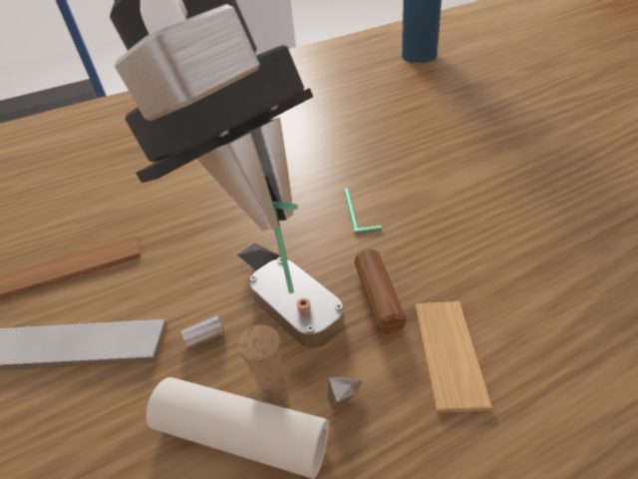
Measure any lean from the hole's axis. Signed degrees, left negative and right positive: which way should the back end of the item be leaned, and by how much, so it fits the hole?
+2.1°
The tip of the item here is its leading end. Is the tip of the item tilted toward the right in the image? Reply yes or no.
yes
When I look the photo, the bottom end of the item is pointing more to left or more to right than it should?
right
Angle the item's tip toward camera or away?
away
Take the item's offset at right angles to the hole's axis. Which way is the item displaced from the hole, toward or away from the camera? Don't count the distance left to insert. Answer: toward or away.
away
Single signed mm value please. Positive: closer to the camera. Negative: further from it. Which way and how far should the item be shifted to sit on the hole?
2.8
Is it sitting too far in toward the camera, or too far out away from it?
Too far out away from it
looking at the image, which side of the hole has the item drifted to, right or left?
left
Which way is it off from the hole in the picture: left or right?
Left
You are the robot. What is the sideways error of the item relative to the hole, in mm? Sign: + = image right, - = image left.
-5.9 mm
